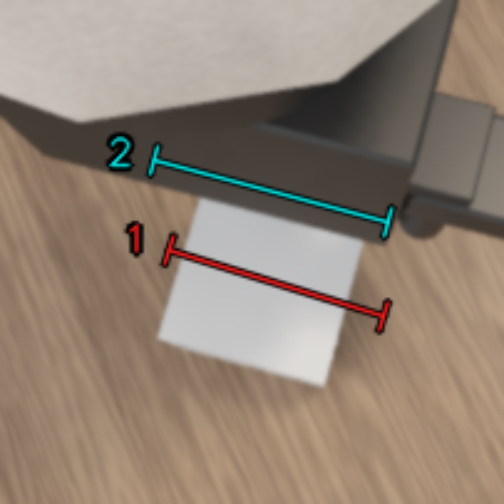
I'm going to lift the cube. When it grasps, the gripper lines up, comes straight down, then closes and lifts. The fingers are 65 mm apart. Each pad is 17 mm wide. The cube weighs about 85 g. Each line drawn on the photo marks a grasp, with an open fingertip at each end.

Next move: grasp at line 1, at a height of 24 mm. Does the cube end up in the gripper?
Yes
